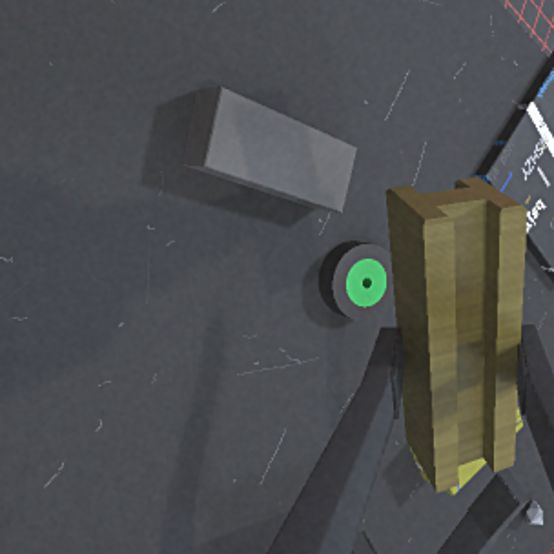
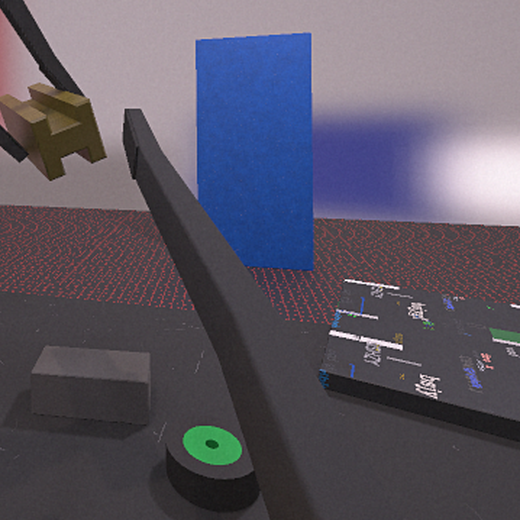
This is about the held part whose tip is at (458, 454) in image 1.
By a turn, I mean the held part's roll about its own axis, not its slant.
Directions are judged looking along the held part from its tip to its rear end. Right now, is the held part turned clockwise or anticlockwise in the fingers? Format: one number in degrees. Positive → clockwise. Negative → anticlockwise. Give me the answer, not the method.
+24
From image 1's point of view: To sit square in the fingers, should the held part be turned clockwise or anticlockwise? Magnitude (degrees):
Clockwise, 24°
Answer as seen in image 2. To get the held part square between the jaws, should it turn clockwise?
No
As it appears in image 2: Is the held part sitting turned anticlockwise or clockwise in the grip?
Clockwise
